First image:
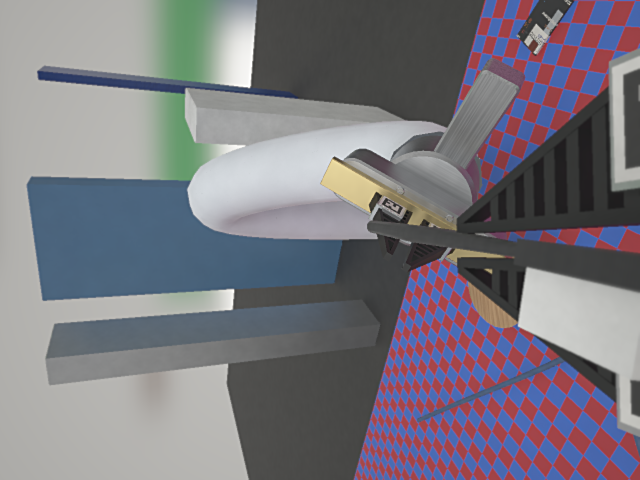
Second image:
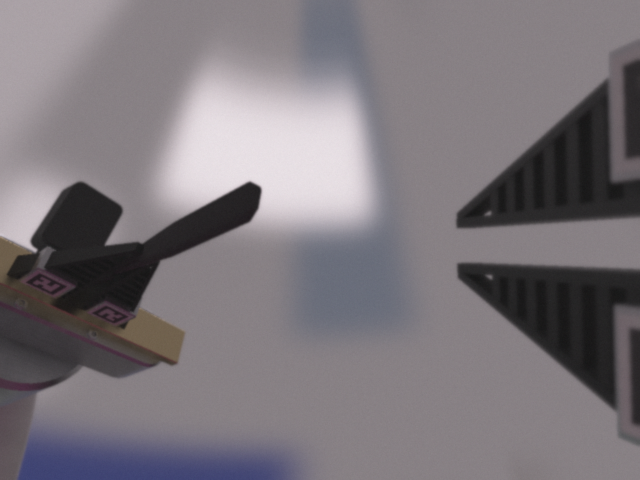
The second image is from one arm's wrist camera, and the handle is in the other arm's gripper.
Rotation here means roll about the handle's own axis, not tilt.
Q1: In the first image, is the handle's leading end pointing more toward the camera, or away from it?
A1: Away

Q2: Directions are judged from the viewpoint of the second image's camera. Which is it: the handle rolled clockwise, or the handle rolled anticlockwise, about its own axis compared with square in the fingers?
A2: Anticlockwise
